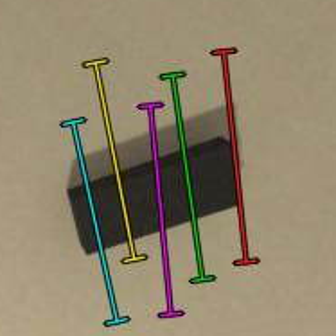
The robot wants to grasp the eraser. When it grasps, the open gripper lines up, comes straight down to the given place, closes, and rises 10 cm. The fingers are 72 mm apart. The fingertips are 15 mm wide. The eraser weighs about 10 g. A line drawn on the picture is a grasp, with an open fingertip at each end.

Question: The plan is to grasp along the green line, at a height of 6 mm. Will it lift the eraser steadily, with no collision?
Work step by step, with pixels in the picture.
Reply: Open fingertips: (172, 75) and (202, 279)
Way in: clear.
The fingers overlap it by 5 mm from their tips.
Width at the pads: 20 mm
Once gripped, the pads press on it head-on.
Weight: about 10 g
Center of mass: (152, 197), 12 mm horizontally from the middle of where it's gripped
The pads can hold that.
Answer: Yes.
